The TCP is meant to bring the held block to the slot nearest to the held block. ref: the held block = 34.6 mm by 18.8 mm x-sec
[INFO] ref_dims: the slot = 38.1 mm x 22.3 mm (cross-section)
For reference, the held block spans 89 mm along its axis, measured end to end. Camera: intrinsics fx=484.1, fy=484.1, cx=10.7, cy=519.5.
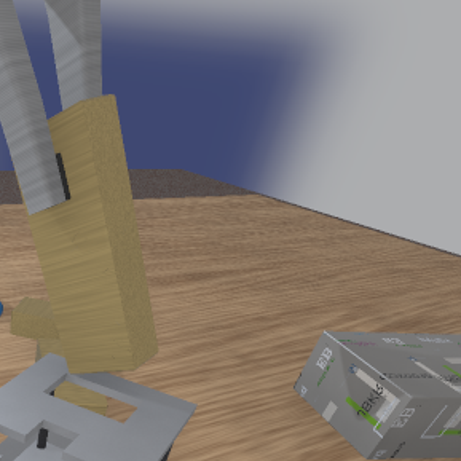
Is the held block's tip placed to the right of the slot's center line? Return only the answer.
Yes
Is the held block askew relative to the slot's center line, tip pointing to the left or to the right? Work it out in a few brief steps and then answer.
Tip at [112, 364]
50 mm back along its center line: [85, 239]
If it were straight, that would be at [143, 237]
The difference has a component of 57.3 px to the left
At about 2.66 px/mm, that's 57.3 / 2.66 = 21.5 mm
Its top leans asin(21.5 / 50) = 25° that way, so its tip points to the right
Answer: Right
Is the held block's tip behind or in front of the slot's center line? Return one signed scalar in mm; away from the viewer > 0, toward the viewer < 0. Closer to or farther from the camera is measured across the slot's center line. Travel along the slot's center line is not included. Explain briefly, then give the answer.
Tip at [112, 364], slot at [93, 396]
Gap along the axis ≈ 9.1 mm
Pushed straight in, it lands at [108, 383]
Its miss has a component of 15.8 px away from the viewer
Scale that way ≈ 1.11 px/mm
Offset = 15.8 / 1.11 = 14.2 mm
Answer: +14.2
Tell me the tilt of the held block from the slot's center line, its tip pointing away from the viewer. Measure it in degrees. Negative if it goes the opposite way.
-8
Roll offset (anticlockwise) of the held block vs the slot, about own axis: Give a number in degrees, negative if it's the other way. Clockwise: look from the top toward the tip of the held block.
-10
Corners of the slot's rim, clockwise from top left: [42, 392], [66, 372], [143, 401], [123, 423]
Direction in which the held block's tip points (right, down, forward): [0.32, 0.81, 0.49]
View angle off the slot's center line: 61°
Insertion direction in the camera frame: [-0.08, 0.71, 0.70]
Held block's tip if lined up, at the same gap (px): [97, 377]
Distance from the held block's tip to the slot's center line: 15.1 mm
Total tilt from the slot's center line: 27°
